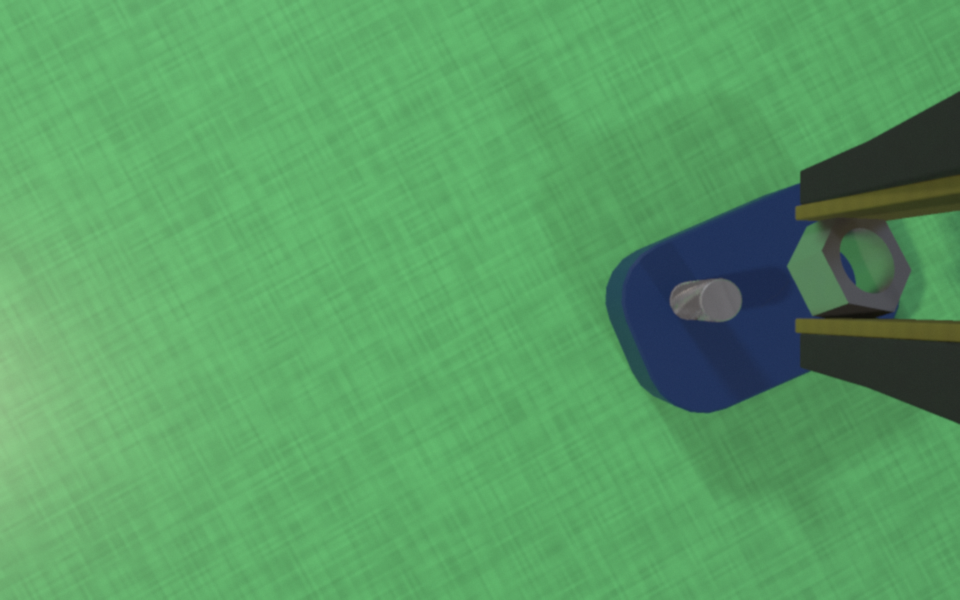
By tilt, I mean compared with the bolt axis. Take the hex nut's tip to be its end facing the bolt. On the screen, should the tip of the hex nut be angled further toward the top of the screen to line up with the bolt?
Yes
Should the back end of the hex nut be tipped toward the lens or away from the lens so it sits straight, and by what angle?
Toward the lens, 19°
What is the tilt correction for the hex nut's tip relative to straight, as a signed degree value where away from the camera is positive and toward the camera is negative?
+19°
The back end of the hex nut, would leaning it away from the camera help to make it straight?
No
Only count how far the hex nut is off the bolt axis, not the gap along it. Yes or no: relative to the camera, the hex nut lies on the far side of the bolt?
Yes
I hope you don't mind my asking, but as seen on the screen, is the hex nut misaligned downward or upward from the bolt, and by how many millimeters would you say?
Upward, 3 mm
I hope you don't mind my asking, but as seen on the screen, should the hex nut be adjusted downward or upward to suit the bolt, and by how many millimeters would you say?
Downward, 3 mm
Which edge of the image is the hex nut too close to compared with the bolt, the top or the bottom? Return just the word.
top
